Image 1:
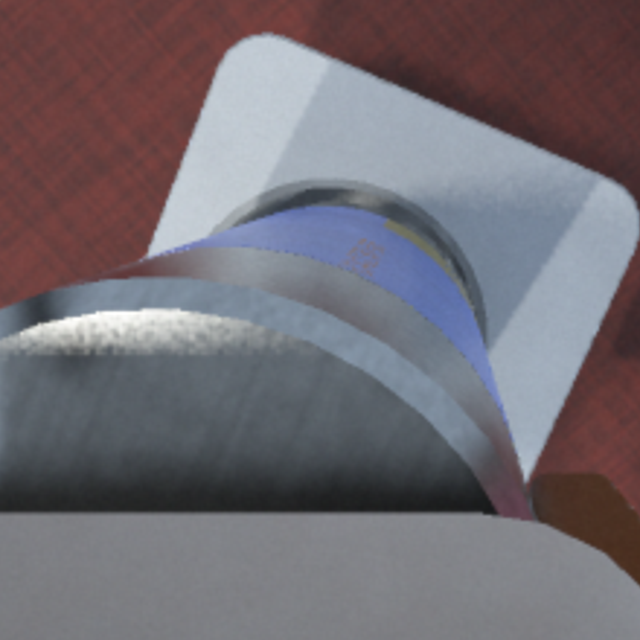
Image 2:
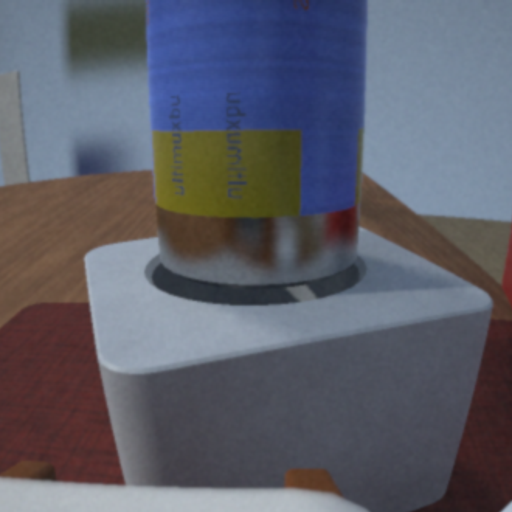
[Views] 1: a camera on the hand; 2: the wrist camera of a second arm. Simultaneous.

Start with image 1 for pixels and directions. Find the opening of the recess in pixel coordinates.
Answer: x=331, y=335

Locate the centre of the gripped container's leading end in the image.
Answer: x=338, y=339

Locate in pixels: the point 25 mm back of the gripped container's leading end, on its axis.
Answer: x=324, y=366

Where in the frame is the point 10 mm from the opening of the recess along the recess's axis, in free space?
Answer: x=325, y=345

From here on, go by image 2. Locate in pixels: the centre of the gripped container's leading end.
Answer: x=258, y=255

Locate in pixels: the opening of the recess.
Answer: x=255, y=261

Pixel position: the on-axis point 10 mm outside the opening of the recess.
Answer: x=255, y=230

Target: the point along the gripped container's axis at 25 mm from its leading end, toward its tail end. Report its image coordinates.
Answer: x=257, y=173

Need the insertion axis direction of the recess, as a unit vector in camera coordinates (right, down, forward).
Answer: [0.00, 0.85, 0.52]

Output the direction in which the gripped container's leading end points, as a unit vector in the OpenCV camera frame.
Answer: [0.00, 0.85, 0.52]

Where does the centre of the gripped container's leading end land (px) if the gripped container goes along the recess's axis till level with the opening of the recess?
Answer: x=258, y=263

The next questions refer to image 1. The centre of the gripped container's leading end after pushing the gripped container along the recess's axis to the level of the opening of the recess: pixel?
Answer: x=339, y=337

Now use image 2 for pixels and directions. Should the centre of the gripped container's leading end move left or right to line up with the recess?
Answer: left

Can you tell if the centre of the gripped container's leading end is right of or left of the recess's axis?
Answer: right

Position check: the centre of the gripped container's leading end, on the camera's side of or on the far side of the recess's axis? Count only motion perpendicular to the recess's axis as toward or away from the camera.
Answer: camera's side

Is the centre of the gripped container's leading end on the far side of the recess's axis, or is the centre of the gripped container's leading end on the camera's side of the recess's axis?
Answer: camera's side
